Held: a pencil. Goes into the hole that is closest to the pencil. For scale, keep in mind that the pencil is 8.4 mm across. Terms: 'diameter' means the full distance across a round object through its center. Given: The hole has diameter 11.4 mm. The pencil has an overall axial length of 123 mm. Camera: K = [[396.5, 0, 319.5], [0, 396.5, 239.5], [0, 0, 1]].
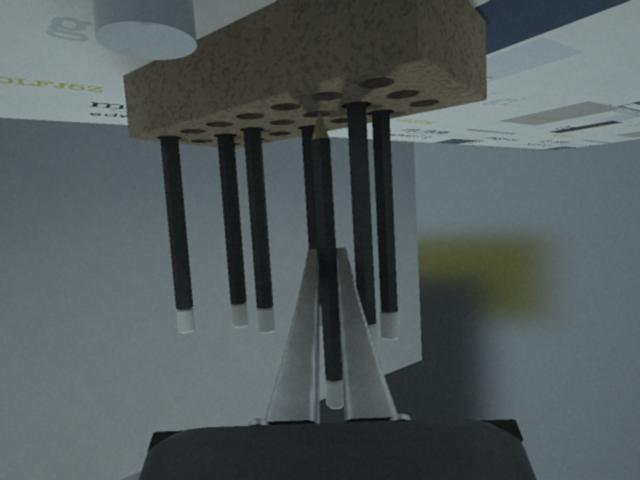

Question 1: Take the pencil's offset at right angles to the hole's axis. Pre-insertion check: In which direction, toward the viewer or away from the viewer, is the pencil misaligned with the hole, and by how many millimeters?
Toward the viewer, 3.3 mm
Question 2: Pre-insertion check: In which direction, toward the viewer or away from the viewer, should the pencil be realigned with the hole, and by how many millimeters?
Away from the viewer, 3.3 mm
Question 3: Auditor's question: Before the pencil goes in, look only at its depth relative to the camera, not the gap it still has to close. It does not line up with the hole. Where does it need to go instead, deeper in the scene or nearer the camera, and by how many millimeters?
Deeper in the scene, 3.3 mm
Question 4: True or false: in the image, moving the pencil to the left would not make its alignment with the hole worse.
True
